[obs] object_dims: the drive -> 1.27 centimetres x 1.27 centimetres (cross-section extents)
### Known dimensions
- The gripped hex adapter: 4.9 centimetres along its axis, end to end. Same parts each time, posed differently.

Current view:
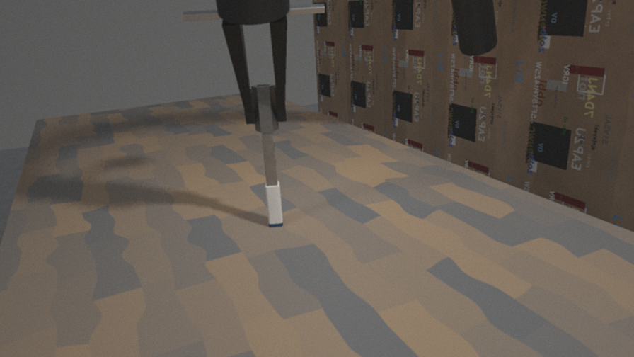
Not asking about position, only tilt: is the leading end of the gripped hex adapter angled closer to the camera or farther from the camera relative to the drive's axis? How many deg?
0°
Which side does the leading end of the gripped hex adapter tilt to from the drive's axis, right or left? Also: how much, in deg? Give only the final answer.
0°
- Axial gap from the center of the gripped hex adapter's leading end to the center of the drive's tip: 3.2 mm

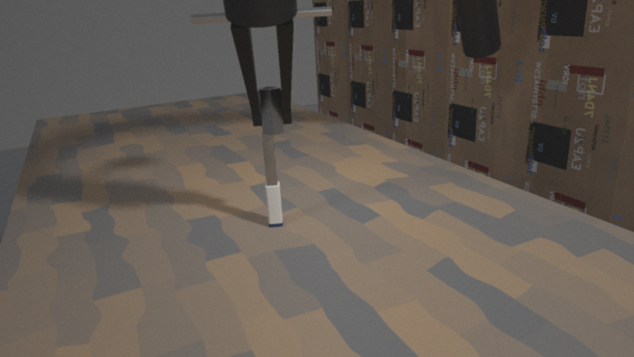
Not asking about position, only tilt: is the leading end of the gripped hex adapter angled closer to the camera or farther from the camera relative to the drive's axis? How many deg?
0°
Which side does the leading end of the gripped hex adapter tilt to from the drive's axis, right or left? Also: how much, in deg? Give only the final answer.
0°
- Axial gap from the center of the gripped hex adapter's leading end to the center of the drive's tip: 0.1 mm

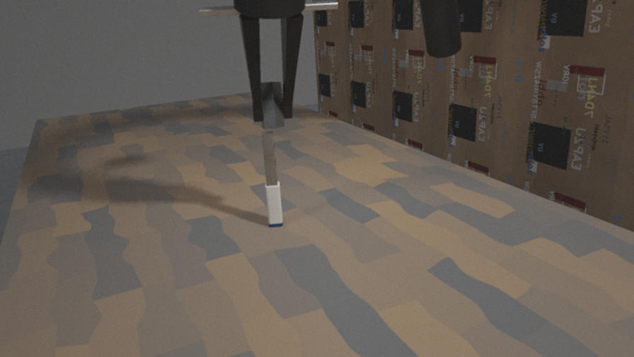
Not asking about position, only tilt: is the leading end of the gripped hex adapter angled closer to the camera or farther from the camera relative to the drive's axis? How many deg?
Closer, 14°
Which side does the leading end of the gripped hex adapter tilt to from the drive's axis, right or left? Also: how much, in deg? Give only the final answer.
Left, 1°
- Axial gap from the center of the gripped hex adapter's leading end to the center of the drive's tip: 4.9 mm

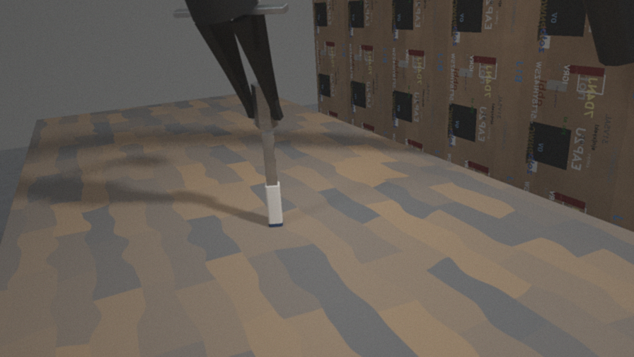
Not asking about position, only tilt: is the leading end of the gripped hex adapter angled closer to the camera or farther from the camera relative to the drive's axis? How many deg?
Farther, 8°
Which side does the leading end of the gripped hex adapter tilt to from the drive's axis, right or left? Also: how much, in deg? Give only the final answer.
Right, 1°
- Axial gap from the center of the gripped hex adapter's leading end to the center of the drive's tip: 6.2 mm

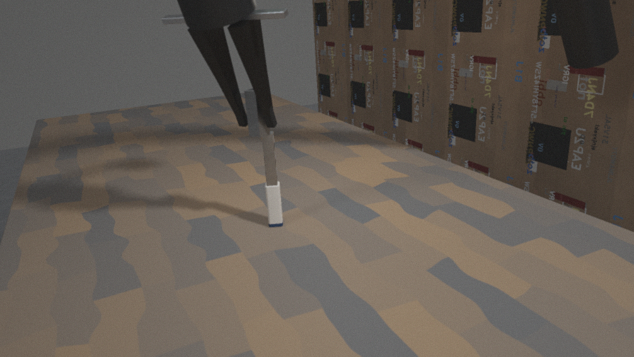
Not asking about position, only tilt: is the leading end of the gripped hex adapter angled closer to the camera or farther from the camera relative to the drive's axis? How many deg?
0°
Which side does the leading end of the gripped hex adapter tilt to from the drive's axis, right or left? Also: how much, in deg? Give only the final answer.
0°
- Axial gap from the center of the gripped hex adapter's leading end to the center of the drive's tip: 0.8 mm

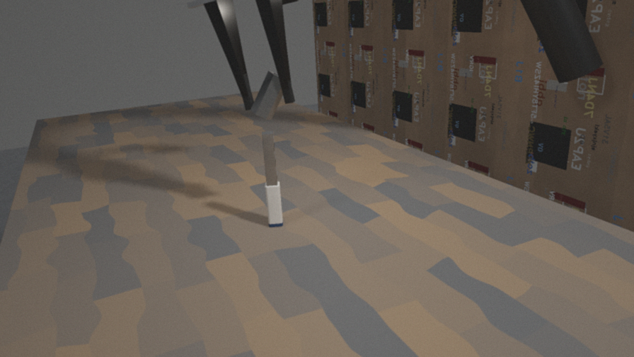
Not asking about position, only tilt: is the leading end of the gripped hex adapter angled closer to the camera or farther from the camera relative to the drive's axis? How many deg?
0°
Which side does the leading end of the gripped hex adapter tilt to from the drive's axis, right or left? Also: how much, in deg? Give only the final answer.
Left, 30°
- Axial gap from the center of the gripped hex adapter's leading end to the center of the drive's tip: 15.7 mm

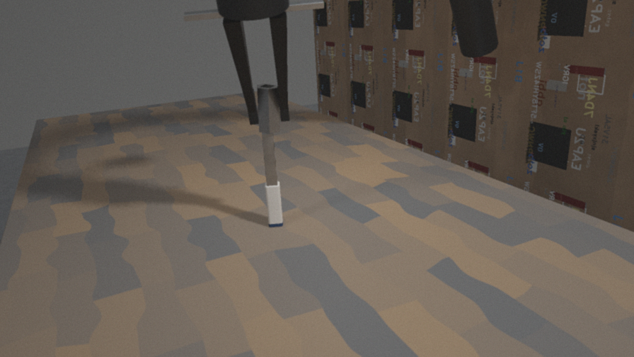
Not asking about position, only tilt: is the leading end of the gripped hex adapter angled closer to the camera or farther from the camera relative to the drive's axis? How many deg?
Farther, 5°
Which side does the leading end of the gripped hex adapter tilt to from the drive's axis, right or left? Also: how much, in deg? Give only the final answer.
Left, 3°
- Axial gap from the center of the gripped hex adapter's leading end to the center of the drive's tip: 3.0 mm

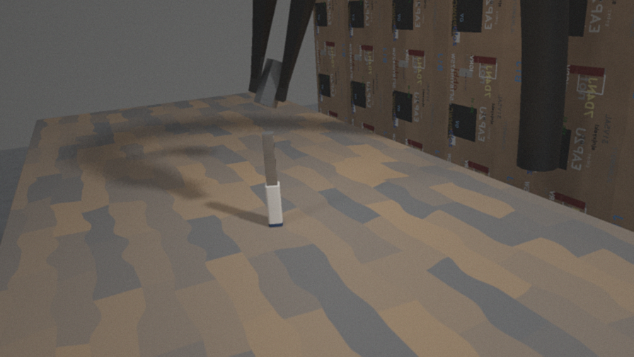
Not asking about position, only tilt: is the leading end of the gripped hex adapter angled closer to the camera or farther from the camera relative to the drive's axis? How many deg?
Closer, 12°
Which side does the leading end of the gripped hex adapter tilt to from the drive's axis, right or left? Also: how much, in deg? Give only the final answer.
Left, 23°
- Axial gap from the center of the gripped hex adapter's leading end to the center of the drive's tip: 29.4 mm
